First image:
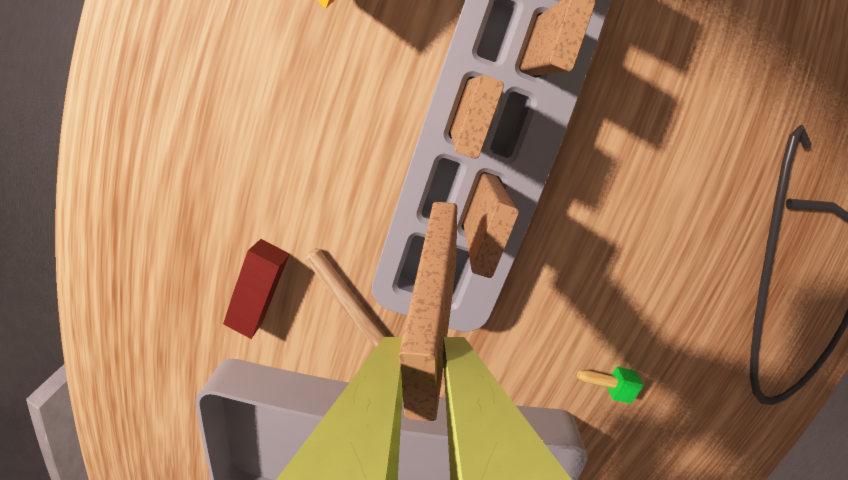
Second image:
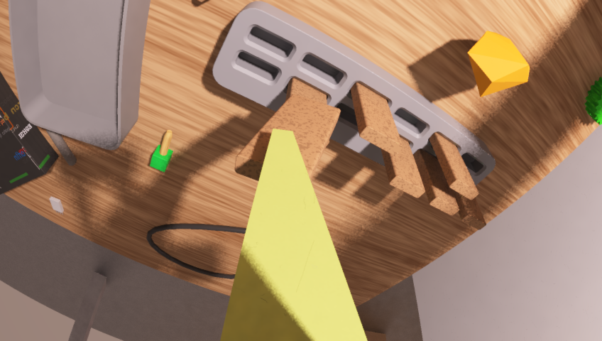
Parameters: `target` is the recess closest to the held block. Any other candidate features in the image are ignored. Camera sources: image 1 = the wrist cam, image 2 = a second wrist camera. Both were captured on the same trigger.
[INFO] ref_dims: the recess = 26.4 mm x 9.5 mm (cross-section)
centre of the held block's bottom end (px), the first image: (444, 235)
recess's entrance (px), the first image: (441, 191)
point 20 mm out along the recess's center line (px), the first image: (441, 203)
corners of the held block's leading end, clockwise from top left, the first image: (432, 201), (457, 202), (456, 267), (433, 265)
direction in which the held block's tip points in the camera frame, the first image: [0.13, -0.56, 0.82]
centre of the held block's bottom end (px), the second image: (314, 107)
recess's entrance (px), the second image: (322, 71)
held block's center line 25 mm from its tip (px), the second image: (299, 130)
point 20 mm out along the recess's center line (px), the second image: (323, 86)
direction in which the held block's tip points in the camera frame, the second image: [0.27, -0.53, 0.80]
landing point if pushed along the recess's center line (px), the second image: (314, 71)
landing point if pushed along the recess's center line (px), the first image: (443, 202)
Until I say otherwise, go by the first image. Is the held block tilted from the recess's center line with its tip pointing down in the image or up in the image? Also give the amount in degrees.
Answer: up, 15 degrees
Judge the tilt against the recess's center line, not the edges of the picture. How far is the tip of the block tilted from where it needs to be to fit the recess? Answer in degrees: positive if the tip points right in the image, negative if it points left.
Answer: +6°
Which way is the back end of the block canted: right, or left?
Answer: It's canted left.
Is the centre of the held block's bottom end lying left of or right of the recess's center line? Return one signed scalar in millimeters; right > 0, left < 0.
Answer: 1
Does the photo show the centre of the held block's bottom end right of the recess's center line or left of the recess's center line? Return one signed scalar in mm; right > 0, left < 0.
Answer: 1
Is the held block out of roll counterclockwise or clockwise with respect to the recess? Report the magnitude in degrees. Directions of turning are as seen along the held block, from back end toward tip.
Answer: counterclockwise, 18 degrees
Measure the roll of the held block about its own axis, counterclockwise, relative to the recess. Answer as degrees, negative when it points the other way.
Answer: 18
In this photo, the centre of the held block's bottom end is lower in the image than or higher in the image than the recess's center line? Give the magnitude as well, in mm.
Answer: lower, 4 mm
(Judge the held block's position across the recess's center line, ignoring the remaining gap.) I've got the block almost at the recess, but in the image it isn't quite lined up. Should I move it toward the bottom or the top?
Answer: top
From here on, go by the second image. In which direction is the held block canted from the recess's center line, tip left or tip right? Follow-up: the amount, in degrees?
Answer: right, 13 degrees
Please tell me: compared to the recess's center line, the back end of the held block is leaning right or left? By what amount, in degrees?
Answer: left, 13 degrees
